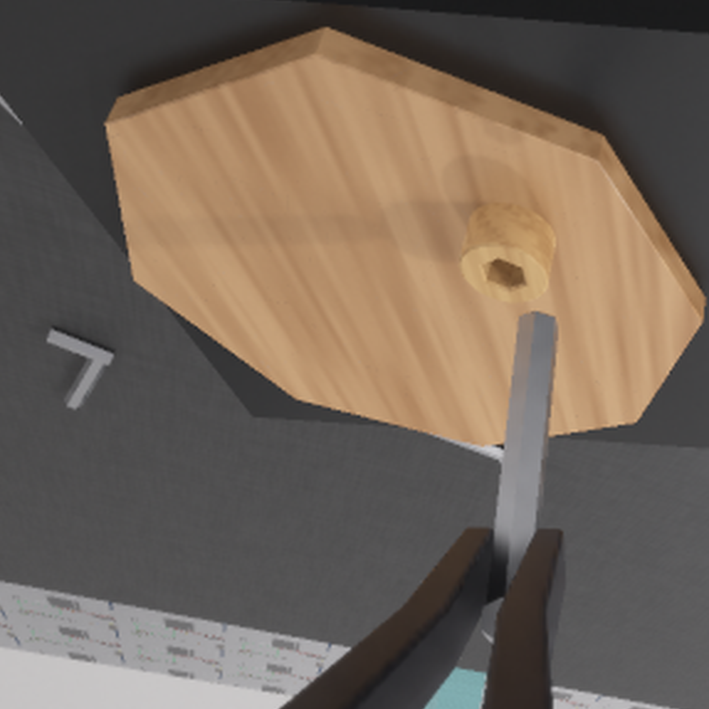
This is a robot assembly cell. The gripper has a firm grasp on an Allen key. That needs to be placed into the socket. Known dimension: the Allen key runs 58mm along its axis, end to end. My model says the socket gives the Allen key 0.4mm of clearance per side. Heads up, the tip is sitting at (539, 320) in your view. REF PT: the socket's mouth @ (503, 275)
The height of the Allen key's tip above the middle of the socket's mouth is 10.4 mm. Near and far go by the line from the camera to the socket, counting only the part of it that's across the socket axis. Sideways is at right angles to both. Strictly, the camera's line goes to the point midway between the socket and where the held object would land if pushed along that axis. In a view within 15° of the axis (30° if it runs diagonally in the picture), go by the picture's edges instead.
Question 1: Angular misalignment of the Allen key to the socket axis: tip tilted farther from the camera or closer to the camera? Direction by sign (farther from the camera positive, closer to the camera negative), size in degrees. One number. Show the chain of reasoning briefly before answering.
If it were straight, the Allen key would be seen about 54° from end-on
It's seen about 58° from end-on
Its tail end leans 58 - 54 = 4° farther from the camera, so its tip points closer to the camera
Answer: -4
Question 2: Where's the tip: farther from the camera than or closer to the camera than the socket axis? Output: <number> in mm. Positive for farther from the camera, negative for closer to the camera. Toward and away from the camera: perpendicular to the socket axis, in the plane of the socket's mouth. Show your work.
Tip at (539, 320), socket at (503, 275)
Gap along the axis ≈ 10.4 mm
Pushed straight in, it lands at (548, 273)
Its miss has a component of 13.6 px closer to the camera
Scale that way ≈ 3.54 px/mm
Offset = 13.6 / 3.54 = 3.8 mm
Answer: -3.8
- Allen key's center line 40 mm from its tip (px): (516, 536)
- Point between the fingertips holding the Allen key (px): (516, 558)
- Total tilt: 6°
